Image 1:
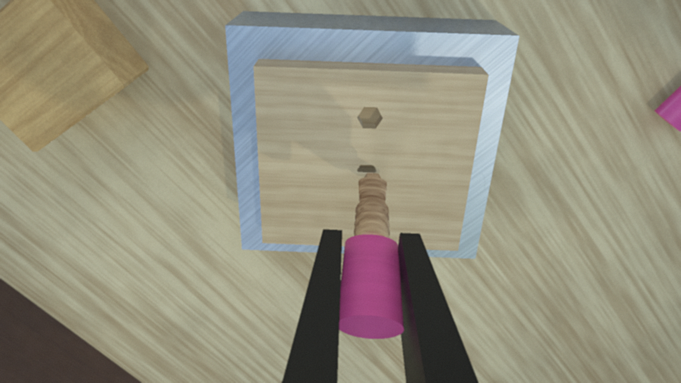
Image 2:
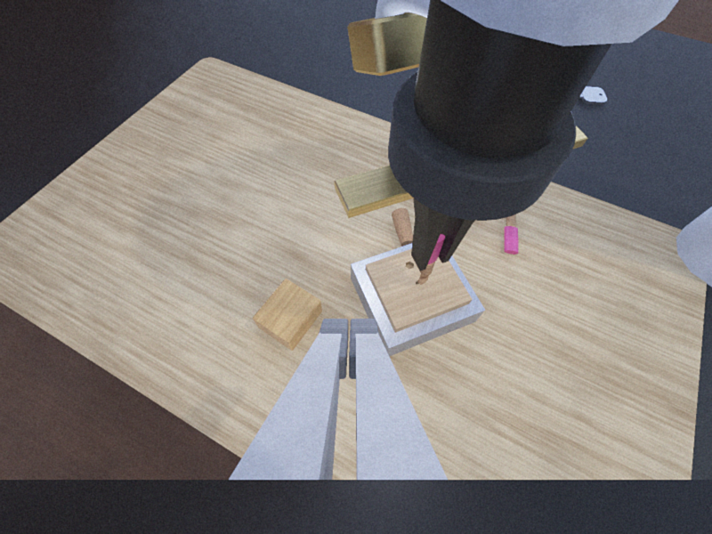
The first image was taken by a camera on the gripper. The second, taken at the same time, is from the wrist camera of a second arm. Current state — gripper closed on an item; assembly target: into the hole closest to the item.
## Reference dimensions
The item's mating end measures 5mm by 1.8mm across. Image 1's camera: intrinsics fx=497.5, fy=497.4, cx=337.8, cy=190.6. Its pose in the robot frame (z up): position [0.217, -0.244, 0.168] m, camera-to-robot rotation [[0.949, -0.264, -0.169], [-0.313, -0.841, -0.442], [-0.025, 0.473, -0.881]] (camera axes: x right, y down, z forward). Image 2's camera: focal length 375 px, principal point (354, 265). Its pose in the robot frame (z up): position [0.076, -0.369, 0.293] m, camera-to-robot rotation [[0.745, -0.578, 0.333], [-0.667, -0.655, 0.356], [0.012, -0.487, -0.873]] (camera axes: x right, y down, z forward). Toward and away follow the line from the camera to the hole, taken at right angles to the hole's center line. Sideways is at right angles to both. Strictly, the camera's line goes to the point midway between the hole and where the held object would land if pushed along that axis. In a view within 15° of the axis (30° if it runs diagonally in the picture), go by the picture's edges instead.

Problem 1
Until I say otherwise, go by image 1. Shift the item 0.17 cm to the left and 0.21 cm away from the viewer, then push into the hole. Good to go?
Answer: No. That move goes the wrong way. Tilt the item's rear end 2° to the right, pivoting on its leading end. Move the item 0.17 cm to the left and 0.21 cm toward the viewer. Then slide it straight in.
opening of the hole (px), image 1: (366, 169)
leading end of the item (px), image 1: (372, 175)
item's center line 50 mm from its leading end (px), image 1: (370, 281)
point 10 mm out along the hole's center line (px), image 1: (367, 184)
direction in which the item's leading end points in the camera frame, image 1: [0.07, -0.47, 0.88]
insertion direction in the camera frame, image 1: [0.03, -0.47, 0.88]
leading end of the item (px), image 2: (422, 283)
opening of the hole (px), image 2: (418, 282)
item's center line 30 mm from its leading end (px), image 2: (427, 264)
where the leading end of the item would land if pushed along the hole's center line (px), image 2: (422, 283)
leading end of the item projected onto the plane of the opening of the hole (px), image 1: (372, 175)

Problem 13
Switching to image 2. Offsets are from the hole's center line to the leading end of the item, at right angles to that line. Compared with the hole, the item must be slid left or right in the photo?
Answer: Left

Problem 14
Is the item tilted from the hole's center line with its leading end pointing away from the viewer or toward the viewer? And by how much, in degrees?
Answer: away, 2°

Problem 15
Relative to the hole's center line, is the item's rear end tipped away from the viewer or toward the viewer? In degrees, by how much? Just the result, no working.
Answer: toward, 2°
